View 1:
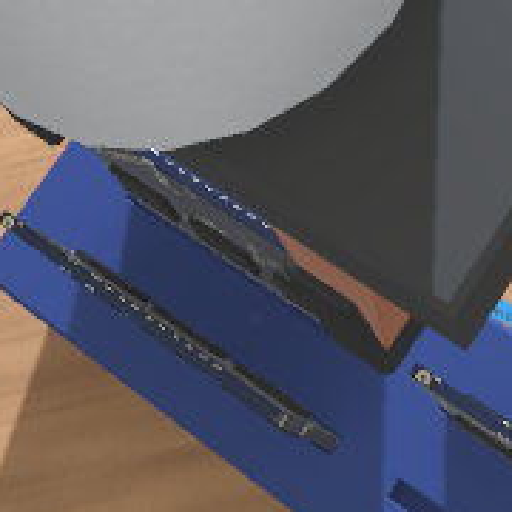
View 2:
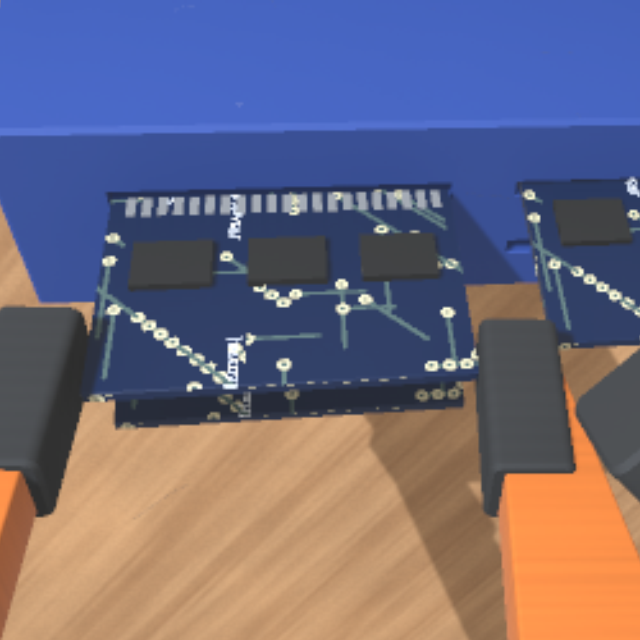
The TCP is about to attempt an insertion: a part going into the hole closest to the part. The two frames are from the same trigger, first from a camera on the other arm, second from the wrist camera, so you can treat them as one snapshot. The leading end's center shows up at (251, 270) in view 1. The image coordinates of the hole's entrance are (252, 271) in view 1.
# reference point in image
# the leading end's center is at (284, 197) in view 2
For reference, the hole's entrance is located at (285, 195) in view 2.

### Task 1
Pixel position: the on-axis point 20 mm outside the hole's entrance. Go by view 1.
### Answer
(209, 235)

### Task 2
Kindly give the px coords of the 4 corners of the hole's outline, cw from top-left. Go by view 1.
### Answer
(137, 183), (391, 352), (380, 369), (126, 198)

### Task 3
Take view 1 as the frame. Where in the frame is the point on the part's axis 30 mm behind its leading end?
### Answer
(197, 192)

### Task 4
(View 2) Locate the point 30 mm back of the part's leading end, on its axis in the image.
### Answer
(286, 364)

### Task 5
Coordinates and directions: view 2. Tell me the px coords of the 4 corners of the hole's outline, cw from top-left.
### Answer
(107, 193), (452, 184), (451, 197), (111, 207)

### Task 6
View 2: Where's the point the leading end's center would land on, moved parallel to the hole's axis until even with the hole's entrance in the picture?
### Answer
(284, 195)

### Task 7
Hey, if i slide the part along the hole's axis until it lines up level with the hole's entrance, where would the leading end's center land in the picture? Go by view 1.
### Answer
(252, 270)

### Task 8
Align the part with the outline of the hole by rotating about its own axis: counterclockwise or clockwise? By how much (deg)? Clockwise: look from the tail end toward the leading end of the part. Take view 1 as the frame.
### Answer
0 degrees

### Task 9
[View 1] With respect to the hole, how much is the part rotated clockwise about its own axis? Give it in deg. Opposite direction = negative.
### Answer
0

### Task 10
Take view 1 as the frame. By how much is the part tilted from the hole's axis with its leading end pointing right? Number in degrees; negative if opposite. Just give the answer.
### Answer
-3

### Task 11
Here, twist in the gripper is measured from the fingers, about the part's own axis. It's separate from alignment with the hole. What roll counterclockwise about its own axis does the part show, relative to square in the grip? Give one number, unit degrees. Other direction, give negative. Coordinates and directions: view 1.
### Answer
1

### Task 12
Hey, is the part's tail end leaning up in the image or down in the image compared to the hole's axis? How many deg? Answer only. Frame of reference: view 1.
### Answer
Up, 5 degrees

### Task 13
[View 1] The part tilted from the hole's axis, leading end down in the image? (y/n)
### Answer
Yes
